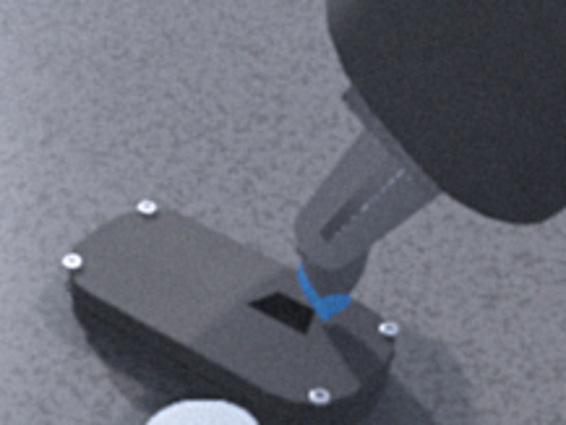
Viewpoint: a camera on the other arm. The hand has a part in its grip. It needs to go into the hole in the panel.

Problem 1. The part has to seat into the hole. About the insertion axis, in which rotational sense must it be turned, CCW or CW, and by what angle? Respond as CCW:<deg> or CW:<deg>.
CCW:30
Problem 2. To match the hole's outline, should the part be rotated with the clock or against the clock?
against
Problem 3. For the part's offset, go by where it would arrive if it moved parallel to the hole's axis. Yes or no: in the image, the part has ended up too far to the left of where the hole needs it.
No
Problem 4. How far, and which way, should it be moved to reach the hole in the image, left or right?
9 mm left
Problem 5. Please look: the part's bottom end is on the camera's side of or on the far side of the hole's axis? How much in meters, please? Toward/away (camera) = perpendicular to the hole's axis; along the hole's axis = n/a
0.001 m to the camera's side
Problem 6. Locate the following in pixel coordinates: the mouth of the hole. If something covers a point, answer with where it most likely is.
(286, 310)
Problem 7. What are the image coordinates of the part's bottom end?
(323, 308)
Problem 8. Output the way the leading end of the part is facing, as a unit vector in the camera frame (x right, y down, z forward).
[-0.04, 0.64, 0.77]
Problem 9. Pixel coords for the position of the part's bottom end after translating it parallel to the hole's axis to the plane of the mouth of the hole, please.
(321, 317)
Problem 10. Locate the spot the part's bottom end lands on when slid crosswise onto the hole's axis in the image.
(287, 300)
